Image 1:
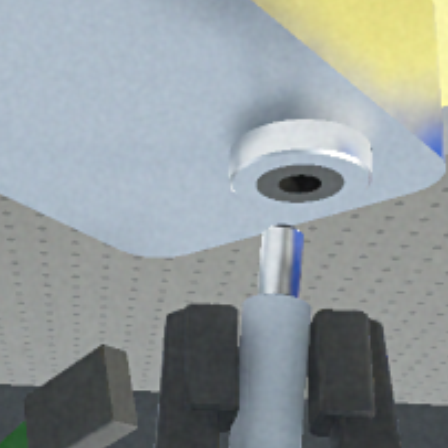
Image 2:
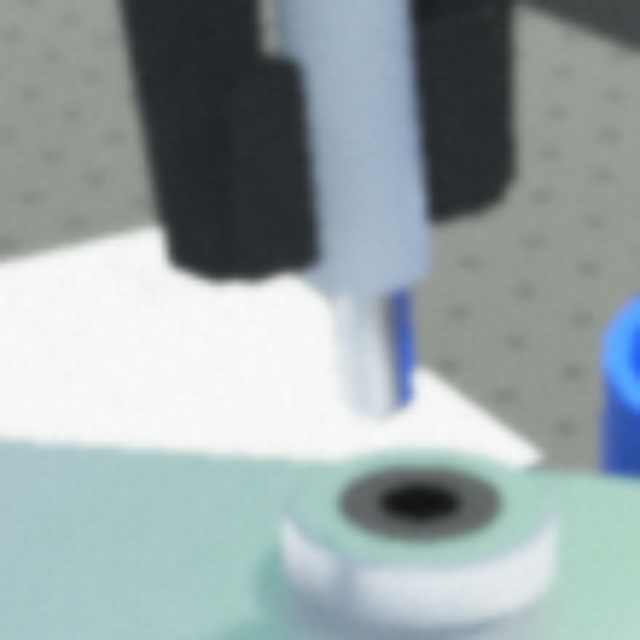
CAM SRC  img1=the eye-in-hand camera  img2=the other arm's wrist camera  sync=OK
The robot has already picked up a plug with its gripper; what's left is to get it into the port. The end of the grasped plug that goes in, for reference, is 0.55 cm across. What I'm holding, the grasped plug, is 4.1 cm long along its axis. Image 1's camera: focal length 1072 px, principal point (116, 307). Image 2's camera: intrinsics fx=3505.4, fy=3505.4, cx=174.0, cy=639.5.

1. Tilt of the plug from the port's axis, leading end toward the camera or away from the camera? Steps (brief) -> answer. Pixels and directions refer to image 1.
If it were straight, the plug would be seen about 67° from end-on
It's seen about 64° from end-on
Its back end leans 67 - 64 = 3° toward the camera, so its leading end points away from the camera
=> Away

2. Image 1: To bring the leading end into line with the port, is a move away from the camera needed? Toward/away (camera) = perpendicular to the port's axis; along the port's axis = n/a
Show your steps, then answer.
Image 1: leading end at (283, 230), port at (299, 184)
Image 2: leading end at (379, 409), port at (420, 503)
Let g be the gap along the axis, d the offset away from image 1's camera, and s the offset to the right in image 1
s ≈ -2.2 mm
In image 1 it looks 6.1 mm out along the axis: 0.9 g + 0.43 d = 6.1
In image 2 it looks -2.9 mm across the axis (right is positive): 0.77 d + 0.64 s = -2.9
Solving: g = 7.7 mm, d = -1.9 mm
=> Yes

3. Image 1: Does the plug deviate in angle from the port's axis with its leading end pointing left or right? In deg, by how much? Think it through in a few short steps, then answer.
Leading end at (283, 230)
20 mm back along its center line: (271, 372)
If it were straight, that would be at (285, 375)
The difference has a component of 13.9 px left
At about 8.02 px/mm, that's 13.9 / 8.02 = 1.7 mm
Its back end leans asin(1.7 / 20) = 5° that way, so its leading end points right
=> Right, 5°

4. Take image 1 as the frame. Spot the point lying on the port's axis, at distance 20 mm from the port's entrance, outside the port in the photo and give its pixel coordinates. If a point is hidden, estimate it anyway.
(302, 322)

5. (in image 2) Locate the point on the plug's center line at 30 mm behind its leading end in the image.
(339, 6)

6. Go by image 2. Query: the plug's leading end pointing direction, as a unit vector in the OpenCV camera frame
[0.12, 0.84, 0.53]

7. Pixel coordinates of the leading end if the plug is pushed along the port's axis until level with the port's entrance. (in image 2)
(379, 506)

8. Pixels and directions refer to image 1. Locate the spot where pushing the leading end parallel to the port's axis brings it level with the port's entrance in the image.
(283, 178)
